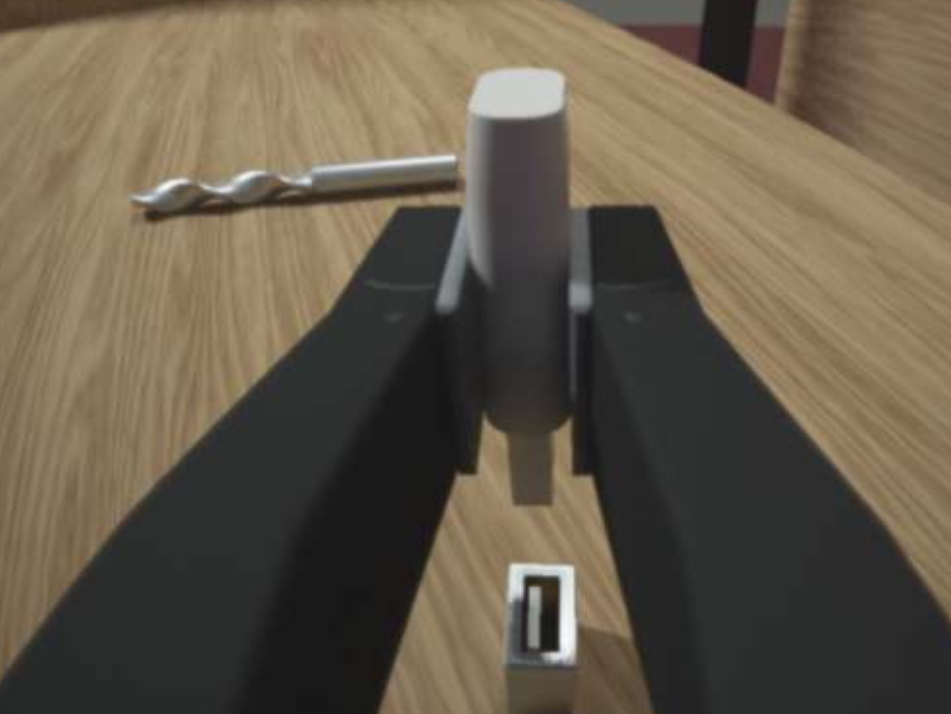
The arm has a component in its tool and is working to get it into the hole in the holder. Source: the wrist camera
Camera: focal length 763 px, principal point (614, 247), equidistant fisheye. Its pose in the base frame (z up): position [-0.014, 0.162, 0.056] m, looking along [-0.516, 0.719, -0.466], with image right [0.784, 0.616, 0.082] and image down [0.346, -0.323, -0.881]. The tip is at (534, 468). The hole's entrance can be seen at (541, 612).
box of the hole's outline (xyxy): [520, 574, 561, 654]
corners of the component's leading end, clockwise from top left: (517, 433), (554, 433), (553, 507), (512, 507)
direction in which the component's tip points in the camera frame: [-0.03, 0.87, 0.49]
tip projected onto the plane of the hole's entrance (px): (532, 572)
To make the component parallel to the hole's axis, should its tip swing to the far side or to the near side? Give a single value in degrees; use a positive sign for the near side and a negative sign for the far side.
1
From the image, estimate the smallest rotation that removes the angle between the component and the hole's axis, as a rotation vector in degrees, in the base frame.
[-3, 2, 0]
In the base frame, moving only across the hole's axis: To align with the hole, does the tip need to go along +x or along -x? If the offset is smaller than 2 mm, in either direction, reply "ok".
+x
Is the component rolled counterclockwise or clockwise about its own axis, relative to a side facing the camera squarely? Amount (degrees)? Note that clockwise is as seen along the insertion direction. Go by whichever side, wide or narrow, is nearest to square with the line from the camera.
clockwise, 4 degrees
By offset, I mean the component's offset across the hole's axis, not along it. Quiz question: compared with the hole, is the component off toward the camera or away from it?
Away from it
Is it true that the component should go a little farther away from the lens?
No
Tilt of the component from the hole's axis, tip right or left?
right
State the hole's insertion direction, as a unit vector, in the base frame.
[0.00, 0.00, -1.00]
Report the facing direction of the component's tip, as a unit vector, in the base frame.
[0.03, 0.05, -1.00]
